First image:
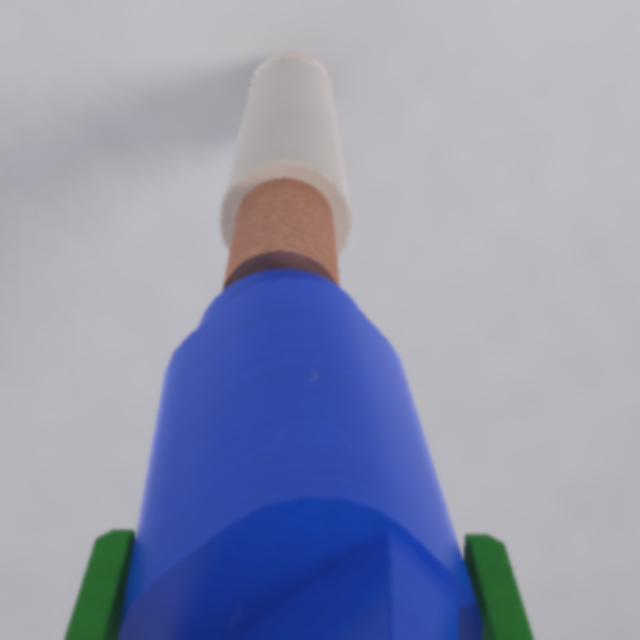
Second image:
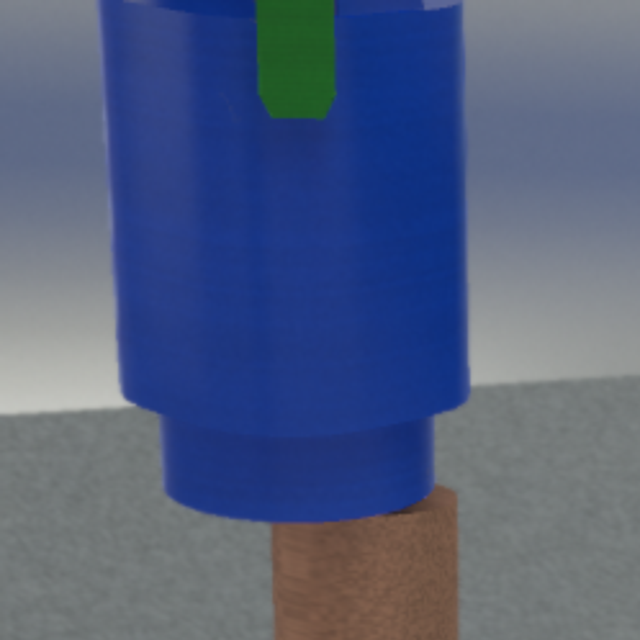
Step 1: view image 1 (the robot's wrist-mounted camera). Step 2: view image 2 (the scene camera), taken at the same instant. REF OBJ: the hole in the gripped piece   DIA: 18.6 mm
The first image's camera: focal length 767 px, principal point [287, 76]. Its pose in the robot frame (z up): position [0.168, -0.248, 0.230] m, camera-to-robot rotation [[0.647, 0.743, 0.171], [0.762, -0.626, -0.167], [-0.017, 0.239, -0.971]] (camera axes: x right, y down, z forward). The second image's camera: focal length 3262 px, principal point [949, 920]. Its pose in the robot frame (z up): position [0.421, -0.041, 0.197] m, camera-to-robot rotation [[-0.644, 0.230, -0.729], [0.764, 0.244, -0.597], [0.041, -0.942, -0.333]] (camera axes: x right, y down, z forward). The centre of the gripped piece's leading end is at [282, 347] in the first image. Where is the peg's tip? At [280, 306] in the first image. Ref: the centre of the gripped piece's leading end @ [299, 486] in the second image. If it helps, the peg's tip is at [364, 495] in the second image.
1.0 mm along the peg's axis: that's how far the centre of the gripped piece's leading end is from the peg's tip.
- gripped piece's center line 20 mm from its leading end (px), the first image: [288, 440]
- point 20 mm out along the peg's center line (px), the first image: [277, 390]
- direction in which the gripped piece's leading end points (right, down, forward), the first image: [-0.05, -0.25, 0.97]
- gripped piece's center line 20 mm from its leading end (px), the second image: [292, 285]
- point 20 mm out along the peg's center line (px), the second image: [360, 293]
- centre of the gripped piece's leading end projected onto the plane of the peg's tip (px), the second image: [300, 495]
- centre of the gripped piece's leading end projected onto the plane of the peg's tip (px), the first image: [282, 343]
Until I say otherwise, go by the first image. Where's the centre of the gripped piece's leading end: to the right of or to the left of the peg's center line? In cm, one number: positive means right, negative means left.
0.05
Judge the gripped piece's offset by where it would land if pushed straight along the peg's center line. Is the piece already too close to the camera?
No
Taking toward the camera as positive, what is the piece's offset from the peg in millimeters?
-6.3 mm
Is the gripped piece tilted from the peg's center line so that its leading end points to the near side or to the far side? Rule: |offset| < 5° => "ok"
ok
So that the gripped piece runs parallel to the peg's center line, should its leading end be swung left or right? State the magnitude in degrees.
right, 4°
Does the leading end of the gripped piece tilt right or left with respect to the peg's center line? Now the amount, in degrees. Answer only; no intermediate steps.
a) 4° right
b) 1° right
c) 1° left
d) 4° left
d
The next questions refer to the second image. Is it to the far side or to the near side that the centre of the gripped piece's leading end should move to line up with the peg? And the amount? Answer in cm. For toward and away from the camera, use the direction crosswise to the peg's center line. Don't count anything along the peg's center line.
far side, 0.01 cm
